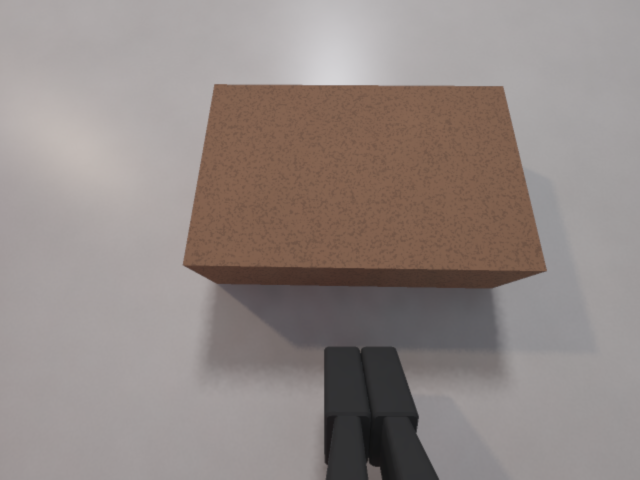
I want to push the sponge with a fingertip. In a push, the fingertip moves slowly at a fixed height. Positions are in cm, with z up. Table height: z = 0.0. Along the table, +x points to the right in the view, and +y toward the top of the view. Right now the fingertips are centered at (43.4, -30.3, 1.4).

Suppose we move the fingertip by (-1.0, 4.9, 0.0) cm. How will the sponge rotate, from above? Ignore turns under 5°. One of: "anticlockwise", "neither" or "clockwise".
clockwise

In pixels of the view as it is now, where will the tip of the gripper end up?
(322, 208)

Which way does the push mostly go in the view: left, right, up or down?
up

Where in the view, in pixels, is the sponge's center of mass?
(355, 188)
